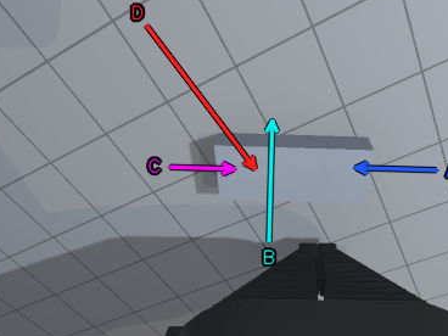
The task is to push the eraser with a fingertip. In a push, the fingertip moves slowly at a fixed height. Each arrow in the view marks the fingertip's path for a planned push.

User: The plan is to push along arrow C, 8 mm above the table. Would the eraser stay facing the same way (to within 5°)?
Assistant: Yes.
